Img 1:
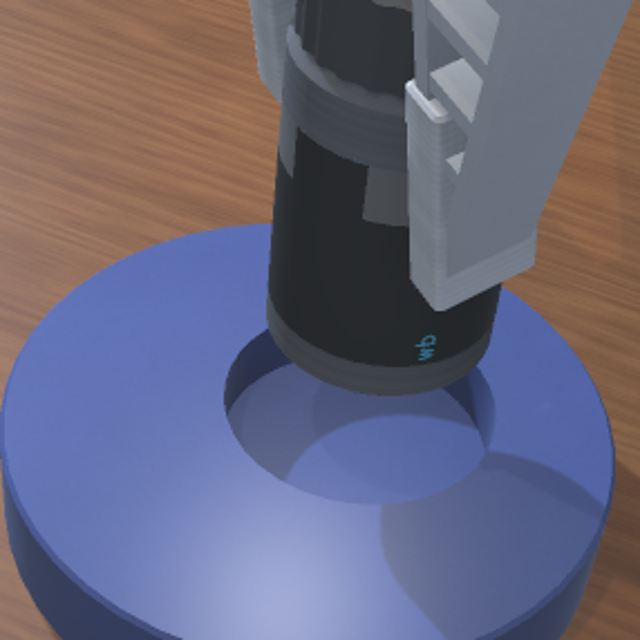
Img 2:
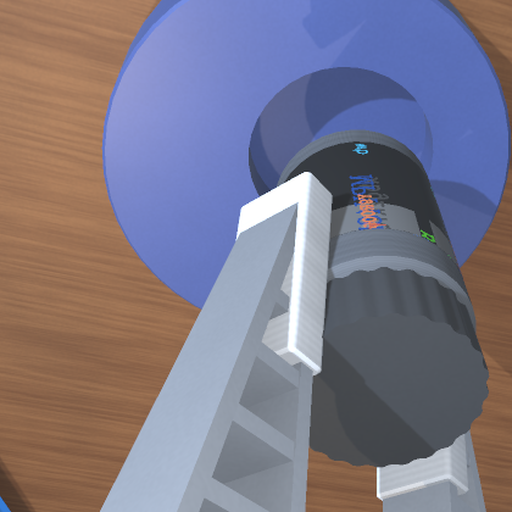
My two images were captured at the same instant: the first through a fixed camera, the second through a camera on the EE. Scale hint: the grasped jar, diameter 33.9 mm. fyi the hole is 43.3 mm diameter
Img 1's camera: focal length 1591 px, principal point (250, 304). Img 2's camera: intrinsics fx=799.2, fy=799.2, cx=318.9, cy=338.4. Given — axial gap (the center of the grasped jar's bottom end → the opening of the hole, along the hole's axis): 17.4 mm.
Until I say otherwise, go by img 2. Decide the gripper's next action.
It's lined up and straight, so guide it straight in.
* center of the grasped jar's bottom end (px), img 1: (377, 326)
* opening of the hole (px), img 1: (359, 400)
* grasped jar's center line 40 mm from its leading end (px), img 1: (407, 105)
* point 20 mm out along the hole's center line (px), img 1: (373, 307)
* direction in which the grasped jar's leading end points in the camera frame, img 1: [-0.05, 0.75, 0.66]
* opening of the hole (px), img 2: (341, 158)
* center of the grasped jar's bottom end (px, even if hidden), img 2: (352, 199)
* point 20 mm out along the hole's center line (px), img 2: (348, 200)
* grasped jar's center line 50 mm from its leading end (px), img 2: (376, 342)
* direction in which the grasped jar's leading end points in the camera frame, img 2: [-0.05, -0.62, 0.78]
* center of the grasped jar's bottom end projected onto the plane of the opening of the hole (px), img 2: (345, 163)
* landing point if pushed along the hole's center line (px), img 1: (365, 407)
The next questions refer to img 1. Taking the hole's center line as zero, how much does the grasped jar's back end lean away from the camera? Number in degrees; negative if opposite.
0
